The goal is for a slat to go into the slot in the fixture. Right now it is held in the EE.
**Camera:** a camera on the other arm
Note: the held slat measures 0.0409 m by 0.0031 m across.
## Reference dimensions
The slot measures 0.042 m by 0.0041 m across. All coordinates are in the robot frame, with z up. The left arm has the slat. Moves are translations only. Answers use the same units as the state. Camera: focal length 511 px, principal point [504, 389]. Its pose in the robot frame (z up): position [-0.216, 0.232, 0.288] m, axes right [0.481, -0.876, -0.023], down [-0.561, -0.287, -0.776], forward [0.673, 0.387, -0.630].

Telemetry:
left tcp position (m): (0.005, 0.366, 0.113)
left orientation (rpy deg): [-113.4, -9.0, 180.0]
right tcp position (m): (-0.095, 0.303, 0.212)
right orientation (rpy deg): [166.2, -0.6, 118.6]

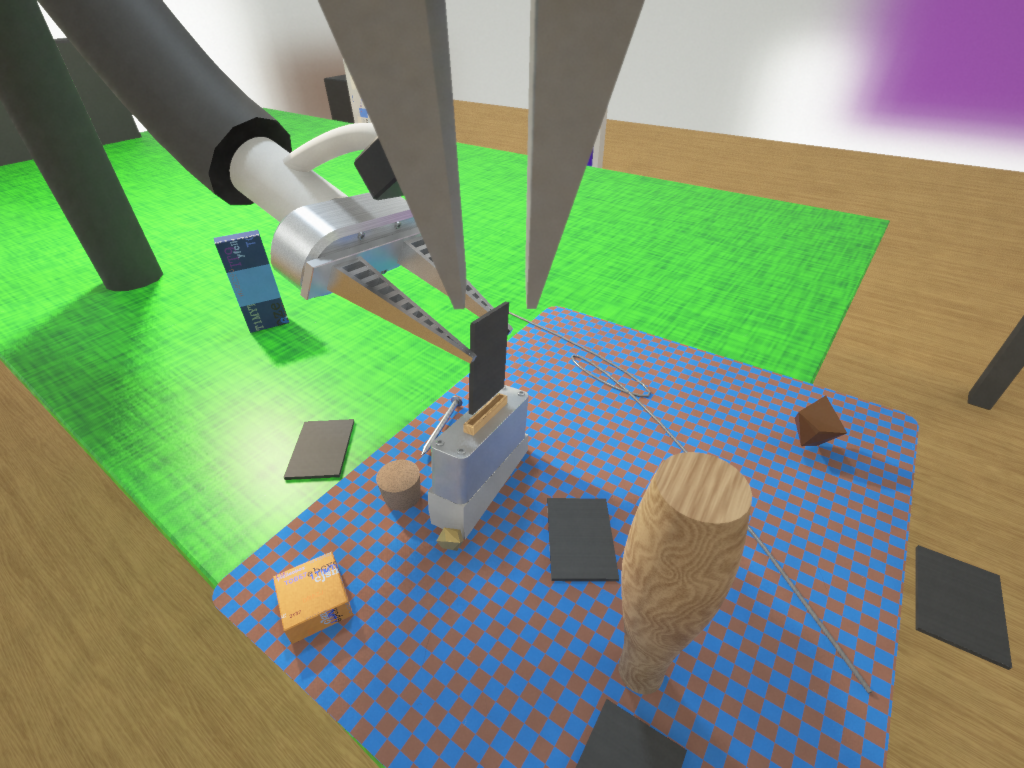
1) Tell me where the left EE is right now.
(0.005, 0.366, 0.113)
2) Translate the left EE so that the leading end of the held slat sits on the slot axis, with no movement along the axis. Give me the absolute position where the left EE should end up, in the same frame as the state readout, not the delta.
(0.005, 0.366, 0.113)
